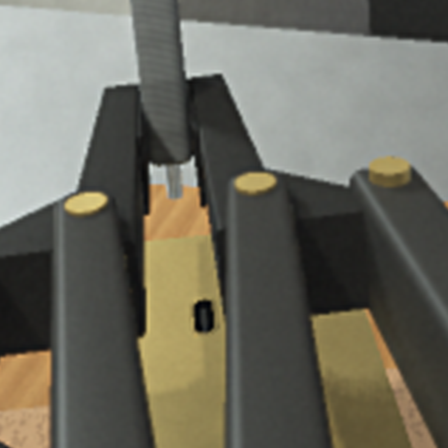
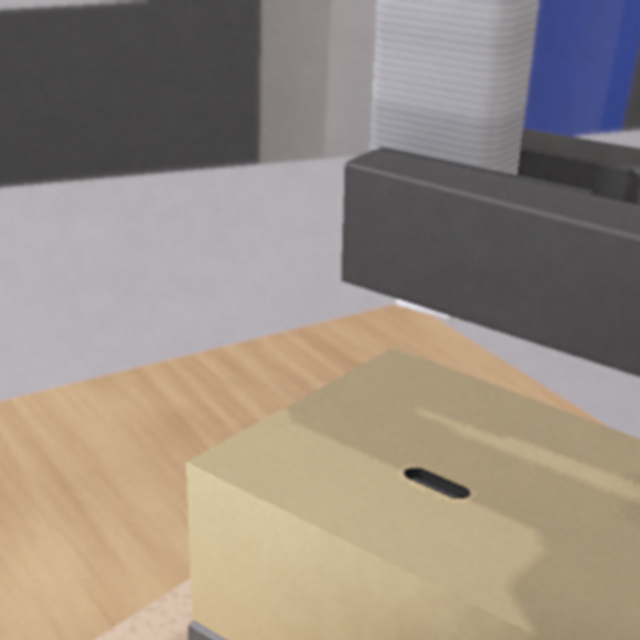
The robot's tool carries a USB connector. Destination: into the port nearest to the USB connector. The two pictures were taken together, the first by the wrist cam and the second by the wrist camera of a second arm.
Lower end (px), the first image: (175, 189)
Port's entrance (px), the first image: (203, 316)
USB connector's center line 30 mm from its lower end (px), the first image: (155, 6)
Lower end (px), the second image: (429, 310)
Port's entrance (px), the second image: (436, 483)
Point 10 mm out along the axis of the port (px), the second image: (446, 408)
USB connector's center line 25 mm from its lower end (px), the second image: (452, 50)
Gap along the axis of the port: 2.2 cm
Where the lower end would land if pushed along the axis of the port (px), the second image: (409, 485)
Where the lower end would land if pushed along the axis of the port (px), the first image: (187, 310)

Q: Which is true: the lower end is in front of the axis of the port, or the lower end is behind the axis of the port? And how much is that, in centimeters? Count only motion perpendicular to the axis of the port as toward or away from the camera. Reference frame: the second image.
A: In front, 0.1 cm

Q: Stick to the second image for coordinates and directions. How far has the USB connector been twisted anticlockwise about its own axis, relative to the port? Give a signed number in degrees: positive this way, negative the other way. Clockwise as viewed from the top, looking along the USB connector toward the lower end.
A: 2

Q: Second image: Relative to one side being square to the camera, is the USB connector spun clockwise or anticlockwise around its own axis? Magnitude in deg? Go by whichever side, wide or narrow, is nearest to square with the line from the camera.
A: Clockwise, 31°

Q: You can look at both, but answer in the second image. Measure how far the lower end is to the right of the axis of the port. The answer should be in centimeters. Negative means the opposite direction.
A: -0.3

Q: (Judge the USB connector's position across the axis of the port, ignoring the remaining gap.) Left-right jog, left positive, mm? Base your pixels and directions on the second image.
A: -3 mm

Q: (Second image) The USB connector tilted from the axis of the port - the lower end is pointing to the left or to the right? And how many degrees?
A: Right, 2°

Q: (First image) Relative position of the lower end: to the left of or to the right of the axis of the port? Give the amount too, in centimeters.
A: Left, 0.3 cm

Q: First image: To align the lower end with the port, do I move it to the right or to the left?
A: Right

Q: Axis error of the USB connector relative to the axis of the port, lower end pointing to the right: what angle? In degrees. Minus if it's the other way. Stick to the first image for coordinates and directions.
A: 0
